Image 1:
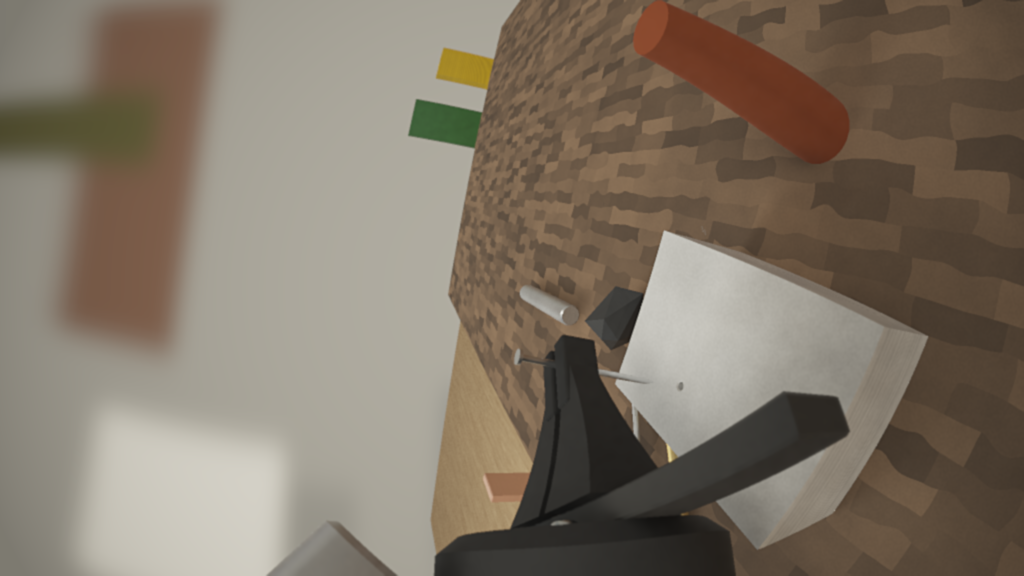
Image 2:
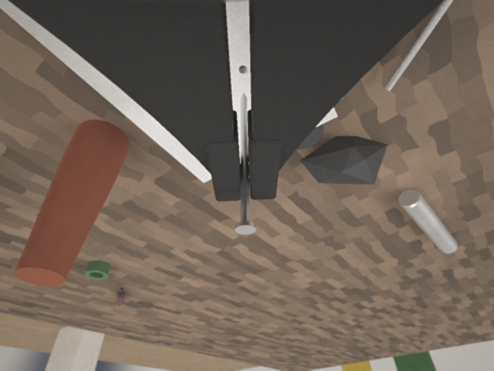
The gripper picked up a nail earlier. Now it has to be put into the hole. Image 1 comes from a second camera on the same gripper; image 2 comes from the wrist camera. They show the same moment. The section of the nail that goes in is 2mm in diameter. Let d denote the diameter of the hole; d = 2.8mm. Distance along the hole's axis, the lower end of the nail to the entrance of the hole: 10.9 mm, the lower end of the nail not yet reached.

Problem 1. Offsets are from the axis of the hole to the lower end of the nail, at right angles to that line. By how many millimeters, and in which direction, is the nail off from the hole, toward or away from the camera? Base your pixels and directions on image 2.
1 mm away from the camera
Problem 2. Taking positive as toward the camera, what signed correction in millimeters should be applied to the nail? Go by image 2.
+1 mm
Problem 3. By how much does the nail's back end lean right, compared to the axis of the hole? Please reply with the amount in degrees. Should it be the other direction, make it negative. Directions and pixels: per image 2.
-1
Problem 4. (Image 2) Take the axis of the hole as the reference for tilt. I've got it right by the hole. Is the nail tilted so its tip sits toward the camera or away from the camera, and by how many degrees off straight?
Tip toward the camera, 7°
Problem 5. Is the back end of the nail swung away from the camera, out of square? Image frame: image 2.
Yes
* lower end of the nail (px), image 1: (653, 382)
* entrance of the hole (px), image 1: (680, 386)
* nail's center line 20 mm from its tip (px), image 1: (597, 372)
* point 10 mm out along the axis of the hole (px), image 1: (656, 385)
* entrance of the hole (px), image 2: (242, 70)
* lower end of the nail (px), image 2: (243, 92)
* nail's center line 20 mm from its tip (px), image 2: (244, 142)
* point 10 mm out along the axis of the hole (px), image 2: (243, 86)
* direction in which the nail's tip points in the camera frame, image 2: [-0.02, -0.82, 0.57]
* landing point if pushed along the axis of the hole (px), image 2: (242, 74)
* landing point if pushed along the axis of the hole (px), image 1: (679, 382)
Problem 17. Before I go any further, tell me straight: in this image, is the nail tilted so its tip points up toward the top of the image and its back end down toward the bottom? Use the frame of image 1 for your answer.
No
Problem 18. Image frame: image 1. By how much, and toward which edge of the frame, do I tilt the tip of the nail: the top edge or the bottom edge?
7° toward the top edge
